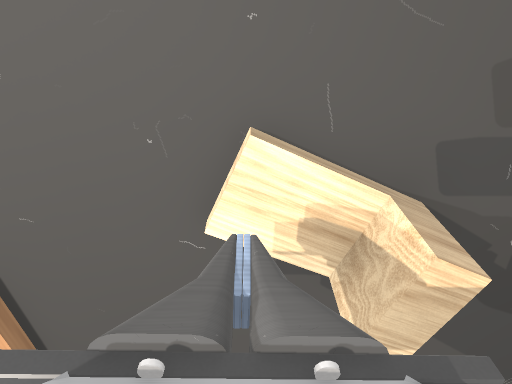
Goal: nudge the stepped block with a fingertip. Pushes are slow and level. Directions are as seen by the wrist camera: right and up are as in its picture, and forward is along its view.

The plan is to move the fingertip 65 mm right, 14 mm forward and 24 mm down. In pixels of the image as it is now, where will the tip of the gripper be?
[413, 304]

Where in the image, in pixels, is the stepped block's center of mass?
[352, 246]

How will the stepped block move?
It slides along with almost no turn.

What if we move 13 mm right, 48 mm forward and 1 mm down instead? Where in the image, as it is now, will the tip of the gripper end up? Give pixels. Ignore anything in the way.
[274, 234]

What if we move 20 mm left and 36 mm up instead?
[183, 142]

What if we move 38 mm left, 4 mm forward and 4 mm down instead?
[135, 259]

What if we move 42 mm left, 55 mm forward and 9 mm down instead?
[164, 247]

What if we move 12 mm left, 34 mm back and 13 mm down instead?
[185, 328]

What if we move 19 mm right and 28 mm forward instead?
[289, 237]

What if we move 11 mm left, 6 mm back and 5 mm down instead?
[209, 267]

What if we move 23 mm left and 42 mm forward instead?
[197, 233]
